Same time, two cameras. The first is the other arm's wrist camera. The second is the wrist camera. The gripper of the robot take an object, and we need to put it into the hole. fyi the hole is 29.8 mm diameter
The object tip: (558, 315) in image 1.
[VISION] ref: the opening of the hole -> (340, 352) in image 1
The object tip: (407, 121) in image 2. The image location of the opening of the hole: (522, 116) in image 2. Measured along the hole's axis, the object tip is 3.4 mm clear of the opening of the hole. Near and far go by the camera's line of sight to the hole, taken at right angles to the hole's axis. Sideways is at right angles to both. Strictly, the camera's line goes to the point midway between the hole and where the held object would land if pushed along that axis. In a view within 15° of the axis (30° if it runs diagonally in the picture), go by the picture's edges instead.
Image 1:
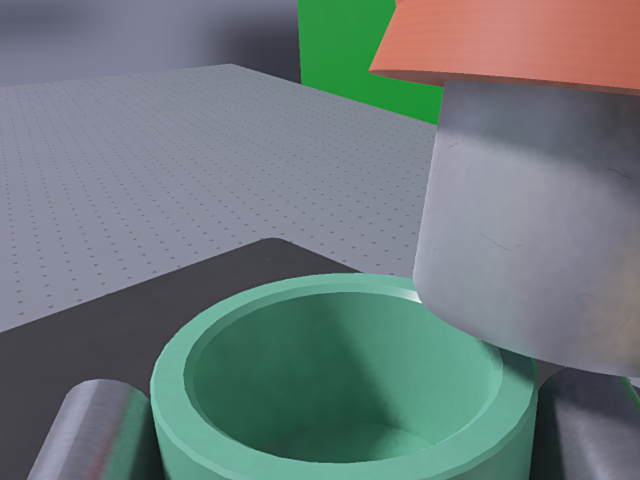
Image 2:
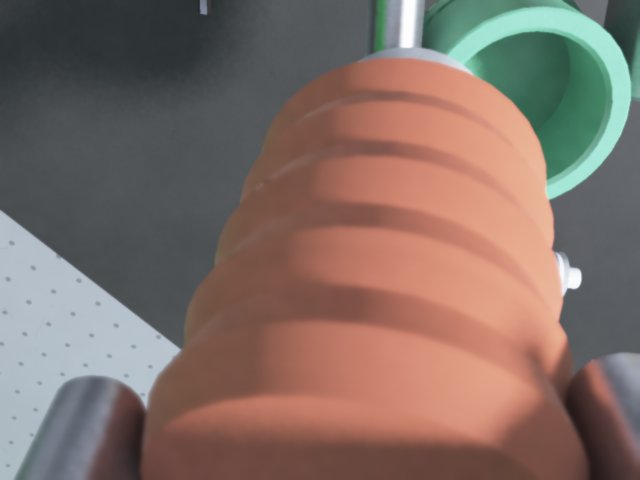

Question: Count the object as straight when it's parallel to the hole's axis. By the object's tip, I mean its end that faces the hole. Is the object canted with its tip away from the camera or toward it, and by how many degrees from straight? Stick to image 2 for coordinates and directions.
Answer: Tip toward the camera, 3°

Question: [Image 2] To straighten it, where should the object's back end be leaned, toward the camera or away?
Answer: It should be leaned toward the camera.

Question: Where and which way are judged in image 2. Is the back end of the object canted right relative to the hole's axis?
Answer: No

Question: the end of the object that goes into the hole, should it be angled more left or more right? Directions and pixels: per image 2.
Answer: left

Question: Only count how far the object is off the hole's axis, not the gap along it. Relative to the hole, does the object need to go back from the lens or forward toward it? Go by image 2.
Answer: Back from the lens, 11.5 mm.
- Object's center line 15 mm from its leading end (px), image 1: (593, 161)
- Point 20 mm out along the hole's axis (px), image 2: (557, 163)
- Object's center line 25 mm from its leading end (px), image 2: (393, 209)
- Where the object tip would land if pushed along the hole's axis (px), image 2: (404, 114)
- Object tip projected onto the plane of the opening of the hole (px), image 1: (554, 345)

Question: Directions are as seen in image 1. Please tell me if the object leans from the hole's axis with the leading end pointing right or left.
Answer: Left
